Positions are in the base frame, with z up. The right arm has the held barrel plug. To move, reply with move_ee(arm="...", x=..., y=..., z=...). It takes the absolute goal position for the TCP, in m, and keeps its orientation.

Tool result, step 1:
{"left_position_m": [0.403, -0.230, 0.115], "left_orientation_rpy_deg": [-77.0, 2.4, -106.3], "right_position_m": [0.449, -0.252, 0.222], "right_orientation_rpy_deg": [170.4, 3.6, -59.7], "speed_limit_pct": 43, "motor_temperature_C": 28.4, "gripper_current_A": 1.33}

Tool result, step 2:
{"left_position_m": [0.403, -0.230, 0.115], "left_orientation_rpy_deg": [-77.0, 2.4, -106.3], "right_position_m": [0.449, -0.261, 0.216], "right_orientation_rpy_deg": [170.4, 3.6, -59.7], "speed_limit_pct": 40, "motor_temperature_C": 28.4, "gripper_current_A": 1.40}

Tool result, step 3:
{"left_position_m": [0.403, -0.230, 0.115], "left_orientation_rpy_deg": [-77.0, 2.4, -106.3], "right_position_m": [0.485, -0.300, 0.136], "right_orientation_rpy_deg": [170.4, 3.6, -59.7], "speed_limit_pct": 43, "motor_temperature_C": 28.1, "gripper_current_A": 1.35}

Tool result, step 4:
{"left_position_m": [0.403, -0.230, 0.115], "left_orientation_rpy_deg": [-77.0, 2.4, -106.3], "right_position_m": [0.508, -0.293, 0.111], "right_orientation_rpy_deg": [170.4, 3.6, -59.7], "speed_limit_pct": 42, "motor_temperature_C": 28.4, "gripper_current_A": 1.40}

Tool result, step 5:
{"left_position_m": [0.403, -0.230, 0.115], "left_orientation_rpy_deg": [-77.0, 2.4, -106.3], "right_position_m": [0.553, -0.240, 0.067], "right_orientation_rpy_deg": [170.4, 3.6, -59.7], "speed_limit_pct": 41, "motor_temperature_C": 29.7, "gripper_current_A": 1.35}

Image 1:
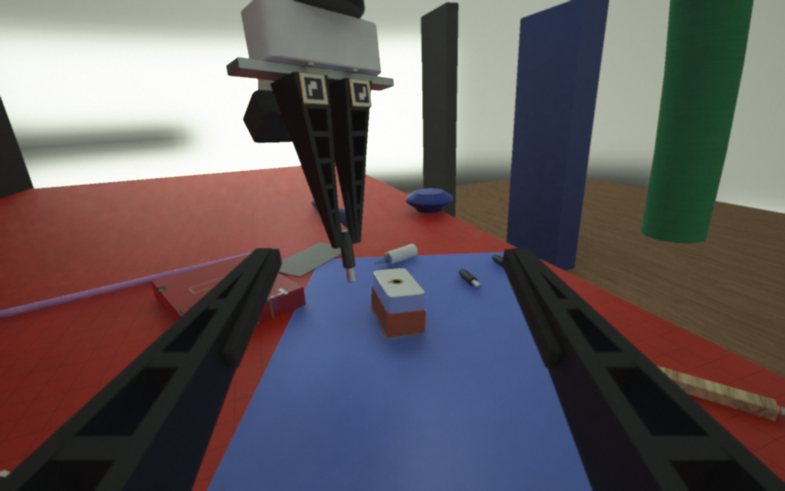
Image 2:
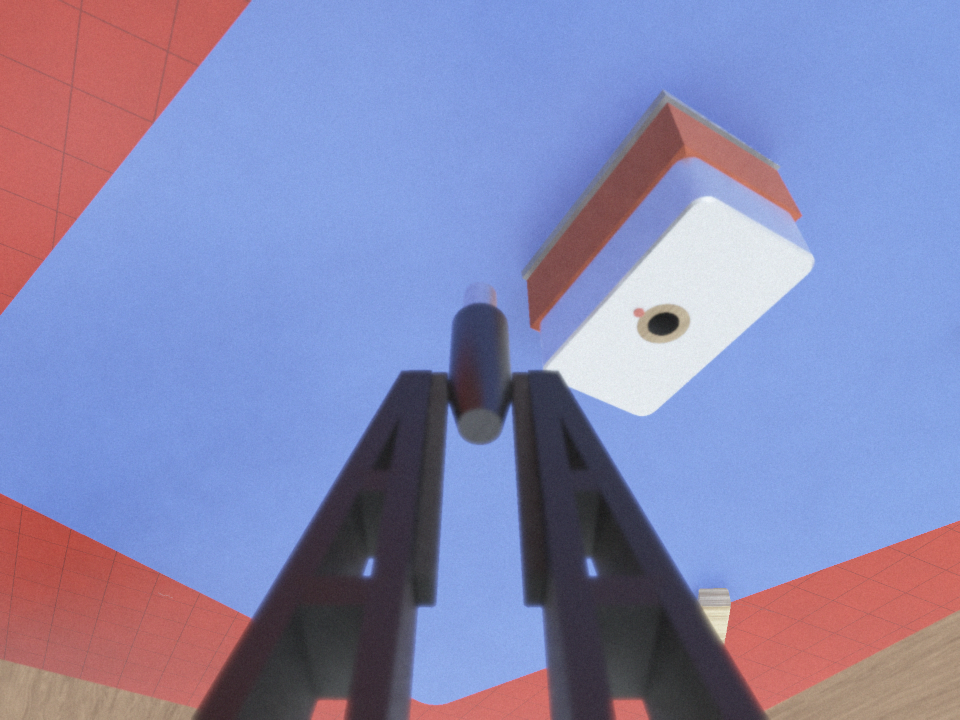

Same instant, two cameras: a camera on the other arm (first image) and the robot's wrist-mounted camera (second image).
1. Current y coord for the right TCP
-0.240

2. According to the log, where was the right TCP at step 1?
[0.449, -0.252, 0.222]
